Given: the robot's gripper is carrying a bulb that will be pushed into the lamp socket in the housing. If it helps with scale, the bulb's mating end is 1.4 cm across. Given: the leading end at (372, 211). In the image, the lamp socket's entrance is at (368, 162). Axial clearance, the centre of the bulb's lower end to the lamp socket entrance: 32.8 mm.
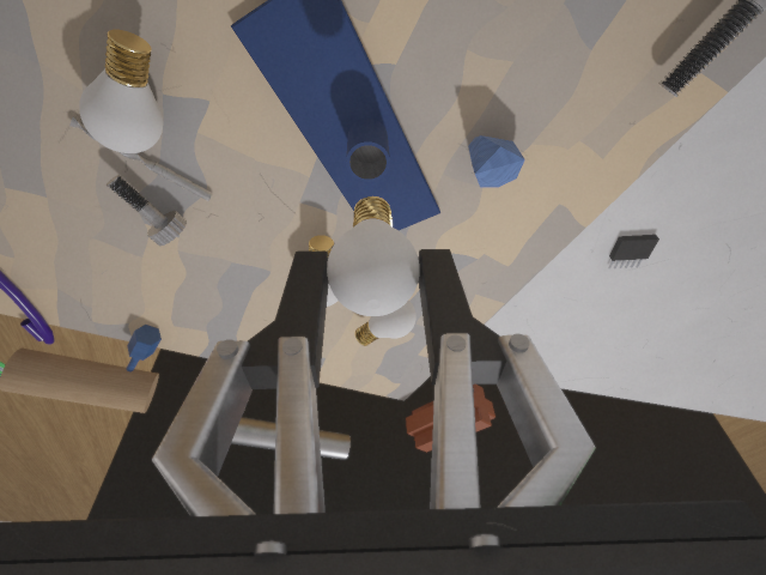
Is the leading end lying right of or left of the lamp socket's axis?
right
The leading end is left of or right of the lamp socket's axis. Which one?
right
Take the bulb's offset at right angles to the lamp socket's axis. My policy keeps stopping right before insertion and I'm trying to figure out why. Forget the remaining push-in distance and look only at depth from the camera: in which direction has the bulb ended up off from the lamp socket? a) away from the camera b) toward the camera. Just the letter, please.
a
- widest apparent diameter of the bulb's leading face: 37 px
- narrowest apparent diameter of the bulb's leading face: 31 px
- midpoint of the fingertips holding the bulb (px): (373, 262)
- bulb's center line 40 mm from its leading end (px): (373, 290)
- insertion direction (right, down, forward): [-0.03, -0.72, 0.69]
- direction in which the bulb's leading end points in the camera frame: [-0.03, -0.72, 0.70]
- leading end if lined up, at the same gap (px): (368, 208)
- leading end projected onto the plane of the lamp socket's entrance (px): (371, 165)
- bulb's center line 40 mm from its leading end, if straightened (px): (374, 290)
